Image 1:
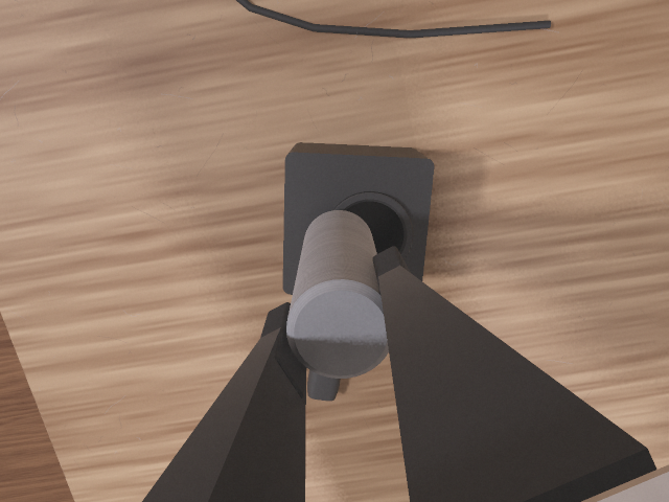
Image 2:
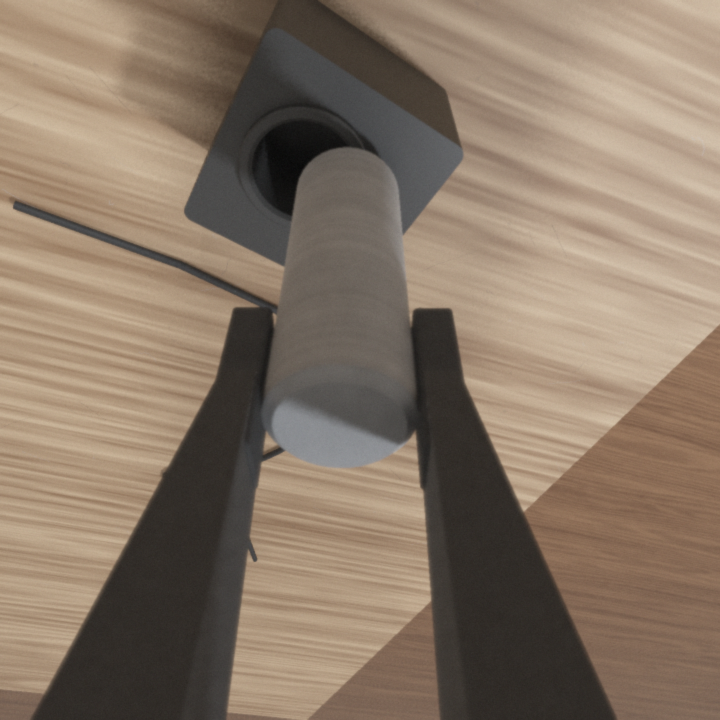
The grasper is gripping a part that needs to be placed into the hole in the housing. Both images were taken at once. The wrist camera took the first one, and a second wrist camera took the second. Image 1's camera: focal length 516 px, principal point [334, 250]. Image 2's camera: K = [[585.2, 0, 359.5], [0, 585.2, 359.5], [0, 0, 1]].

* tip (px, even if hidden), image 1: [338, 242]
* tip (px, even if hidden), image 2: [347, 192]
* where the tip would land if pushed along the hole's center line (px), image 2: [348, 189]
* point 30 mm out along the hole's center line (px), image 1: [375, 259]
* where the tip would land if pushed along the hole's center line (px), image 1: [338, 241]
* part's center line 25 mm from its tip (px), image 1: [339, 262]
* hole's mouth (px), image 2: [304, 174]
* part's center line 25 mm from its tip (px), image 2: [346, 245]
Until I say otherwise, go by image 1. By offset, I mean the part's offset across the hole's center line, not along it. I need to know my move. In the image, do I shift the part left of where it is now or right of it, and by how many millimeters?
Right of it, 12.3 mm
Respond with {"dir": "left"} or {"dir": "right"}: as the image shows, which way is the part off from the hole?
{"dir": "left"}
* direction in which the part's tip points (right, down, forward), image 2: [0.00, -0.70, 0.71]
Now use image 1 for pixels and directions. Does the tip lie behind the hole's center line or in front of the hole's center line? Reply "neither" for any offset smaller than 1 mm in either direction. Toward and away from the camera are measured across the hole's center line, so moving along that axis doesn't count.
neither
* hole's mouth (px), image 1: [369, 236]
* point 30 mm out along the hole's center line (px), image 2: [294, 237]
